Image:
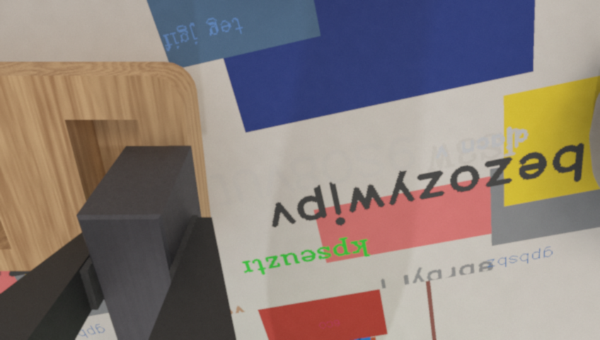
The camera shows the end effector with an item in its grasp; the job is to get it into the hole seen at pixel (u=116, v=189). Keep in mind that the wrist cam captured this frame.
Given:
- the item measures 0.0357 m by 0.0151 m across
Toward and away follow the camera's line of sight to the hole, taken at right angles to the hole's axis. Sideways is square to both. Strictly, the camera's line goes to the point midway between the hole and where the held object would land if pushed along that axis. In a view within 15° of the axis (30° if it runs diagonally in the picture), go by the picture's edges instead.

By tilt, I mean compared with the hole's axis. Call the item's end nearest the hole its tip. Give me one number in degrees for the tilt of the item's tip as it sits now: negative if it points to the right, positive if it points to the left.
+3°
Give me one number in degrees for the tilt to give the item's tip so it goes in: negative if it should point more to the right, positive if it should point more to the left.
-3°
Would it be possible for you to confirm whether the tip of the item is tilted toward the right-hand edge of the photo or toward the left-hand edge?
It is tilted toward the left-hand edge.
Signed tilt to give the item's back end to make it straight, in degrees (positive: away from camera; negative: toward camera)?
-3°
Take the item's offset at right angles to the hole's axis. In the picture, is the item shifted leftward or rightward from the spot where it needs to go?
It's shifted rightward.
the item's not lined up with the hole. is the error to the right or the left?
to the right
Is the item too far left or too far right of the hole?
right
